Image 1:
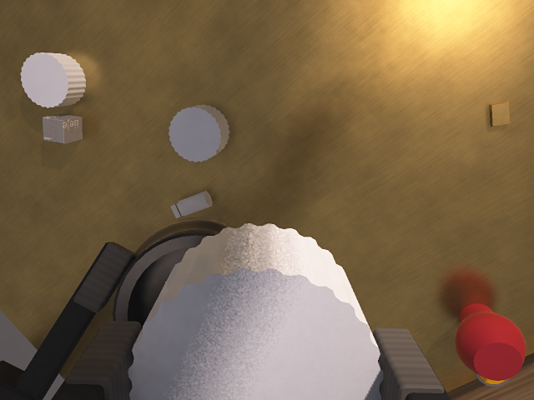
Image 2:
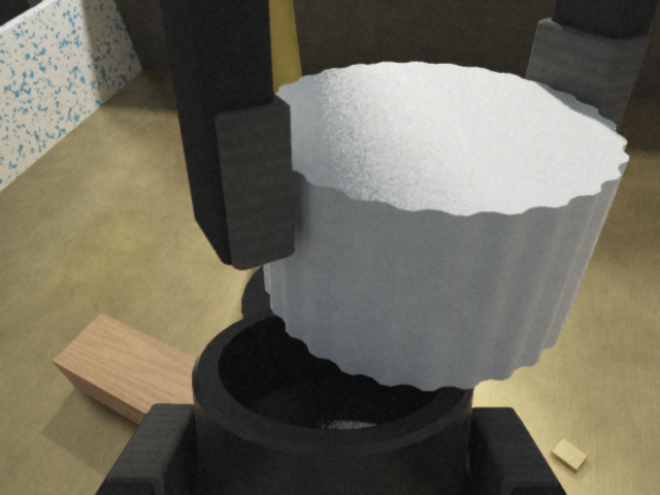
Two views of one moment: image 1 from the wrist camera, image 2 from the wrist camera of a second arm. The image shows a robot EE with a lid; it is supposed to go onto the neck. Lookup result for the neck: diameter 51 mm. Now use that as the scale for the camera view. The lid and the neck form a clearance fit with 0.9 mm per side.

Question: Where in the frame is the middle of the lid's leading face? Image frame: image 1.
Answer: (258, 315)
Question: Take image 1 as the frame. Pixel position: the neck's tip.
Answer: (195, 312)
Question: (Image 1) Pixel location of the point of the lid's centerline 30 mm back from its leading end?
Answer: (256, 381)
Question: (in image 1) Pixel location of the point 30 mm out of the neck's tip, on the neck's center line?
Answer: (193, 340)
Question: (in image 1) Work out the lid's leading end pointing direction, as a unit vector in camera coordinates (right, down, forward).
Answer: [0.00, -0.24, 0.97]
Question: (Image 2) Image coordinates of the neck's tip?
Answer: (333, 356)
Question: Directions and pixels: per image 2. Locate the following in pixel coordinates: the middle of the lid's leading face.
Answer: (412, 272)
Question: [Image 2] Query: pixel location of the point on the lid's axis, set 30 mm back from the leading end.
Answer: (431, 128)
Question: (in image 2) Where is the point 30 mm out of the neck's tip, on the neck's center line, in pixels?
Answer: (334, 197)
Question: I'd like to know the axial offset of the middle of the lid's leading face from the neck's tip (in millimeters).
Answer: 13 mm
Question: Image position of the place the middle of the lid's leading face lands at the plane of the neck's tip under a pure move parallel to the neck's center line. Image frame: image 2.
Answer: (408, 330)
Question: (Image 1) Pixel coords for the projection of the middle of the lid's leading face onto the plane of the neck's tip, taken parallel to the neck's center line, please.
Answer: (253, 306)
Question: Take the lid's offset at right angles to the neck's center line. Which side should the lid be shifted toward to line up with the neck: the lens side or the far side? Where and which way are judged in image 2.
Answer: the lens side
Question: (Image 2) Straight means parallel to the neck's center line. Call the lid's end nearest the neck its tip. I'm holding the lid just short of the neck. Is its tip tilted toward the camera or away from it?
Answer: Away from the camera.
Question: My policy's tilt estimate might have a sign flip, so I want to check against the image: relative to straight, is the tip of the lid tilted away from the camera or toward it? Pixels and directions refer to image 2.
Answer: The tip is tilted away from the camera.
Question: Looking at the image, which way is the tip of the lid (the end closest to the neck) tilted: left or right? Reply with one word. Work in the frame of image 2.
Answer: left
